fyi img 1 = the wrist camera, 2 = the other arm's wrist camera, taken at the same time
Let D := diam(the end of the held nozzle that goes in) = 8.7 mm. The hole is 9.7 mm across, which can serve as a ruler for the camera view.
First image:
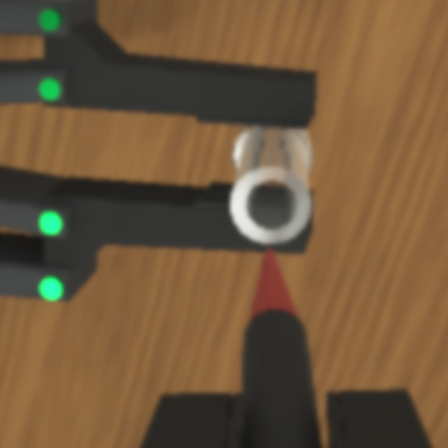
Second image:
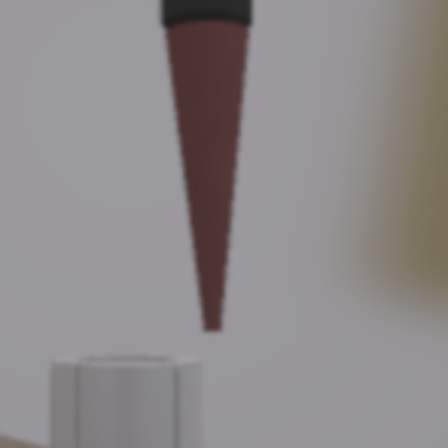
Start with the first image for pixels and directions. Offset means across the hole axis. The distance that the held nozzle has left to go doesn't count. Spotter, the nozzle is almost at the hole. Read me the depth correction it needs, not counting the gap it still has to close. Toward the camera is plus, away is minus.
+8.3 mm
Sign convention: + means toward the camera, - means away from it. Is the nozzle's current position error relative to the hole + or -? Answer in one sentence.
The error is -.
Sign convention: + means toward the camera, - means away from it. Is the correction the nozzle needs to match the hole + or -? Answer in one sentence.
The correction is +.
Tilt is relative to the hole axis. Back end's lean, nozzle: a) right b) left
a
